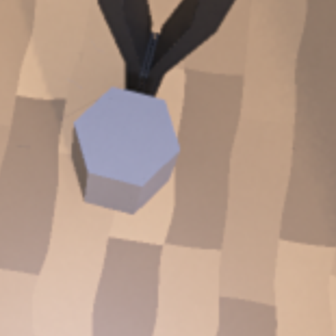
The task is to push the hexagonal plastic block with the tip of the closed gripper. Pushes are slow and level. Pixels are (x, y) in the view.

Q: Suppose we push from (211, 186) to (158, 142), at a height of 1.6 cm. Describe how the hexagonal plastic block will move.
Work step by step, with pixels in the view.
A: In the view, it goes mostly left.
The center of mass is at (123, 152).
The push's line passes above the center of mass.
Pushing left, above the center of mass, turns it counterclockwise.
Answer: It slides, and turns counterclockwise by about 25° (seen from above).
